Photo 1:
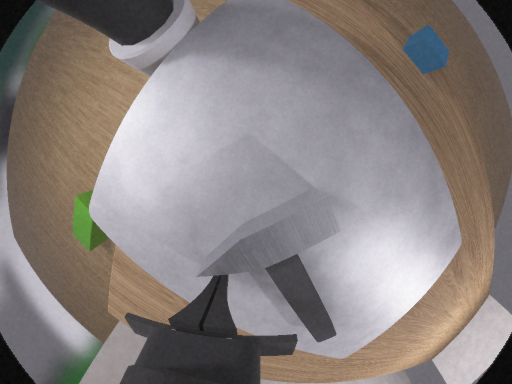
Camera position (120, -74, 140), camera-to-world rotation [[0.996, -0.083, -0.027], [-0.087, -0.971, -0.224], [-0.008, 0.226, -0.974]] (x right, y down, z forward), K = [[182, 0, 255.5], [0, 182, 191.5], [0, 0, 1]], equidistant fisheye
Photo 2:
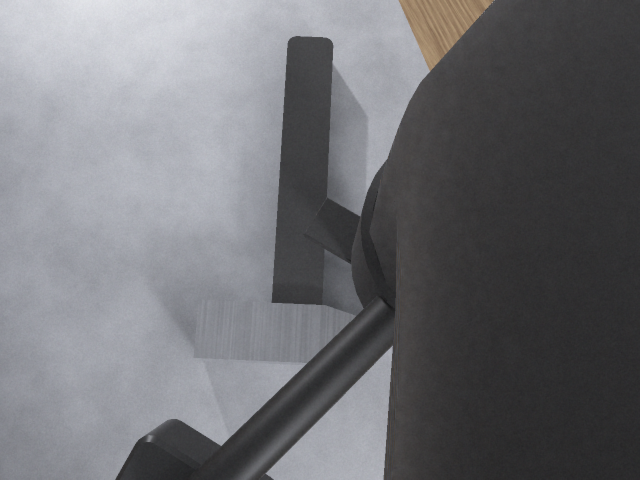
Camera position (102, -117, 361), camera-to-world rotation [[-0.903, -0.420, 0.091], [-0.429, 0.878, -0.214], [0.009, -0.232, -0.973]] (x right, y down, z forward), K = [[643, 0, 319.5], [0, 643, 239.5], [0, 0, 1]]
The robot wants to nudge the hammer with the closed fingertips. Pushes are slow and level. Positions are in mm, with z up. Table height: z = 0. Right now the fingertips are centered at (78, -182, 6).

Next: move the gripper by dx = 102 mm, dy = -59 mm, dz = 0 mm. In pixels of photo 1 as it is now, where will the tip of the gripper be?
(322, 305)

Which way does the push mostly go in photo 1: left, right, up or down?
right

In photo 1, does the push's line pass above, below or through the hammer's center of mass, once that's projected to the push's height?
Below it

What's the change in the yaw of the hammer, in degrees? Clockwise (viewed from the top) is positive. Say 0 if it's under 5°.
-17

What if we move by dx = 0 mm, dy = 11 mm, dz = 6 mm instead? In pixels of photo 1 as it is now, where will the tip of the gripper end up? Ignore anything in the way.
(218, 269)

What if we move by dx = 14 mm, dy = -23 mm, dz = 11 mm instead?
(239, 299)
